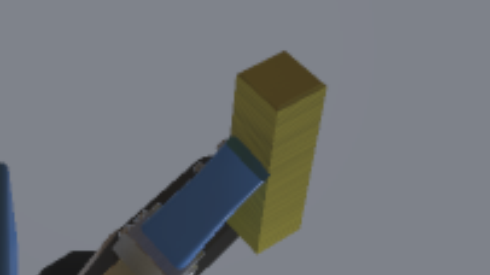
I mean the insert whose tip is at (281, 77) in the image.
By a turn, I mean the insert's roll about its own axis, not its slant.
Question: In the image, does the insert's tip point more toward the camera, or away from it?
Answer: Toward
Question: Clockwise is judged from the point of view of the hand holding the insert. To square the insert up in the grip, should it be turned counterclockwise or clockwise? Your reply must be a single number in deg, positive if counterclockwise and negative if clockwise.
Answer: -14
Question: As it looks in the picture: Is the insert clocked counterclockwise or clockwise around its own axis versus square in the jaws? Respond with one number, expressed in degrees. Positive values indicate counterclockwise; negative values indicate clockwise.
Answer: -14
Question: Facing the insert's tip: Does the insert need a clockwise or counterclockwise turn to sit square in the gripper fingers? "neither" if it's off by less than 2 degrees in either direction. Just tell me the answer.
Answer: Counterclockwise
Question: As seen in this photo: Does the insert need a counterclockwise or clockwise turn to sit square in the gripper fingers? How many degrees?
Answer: Counterclockwise, 14 degrees
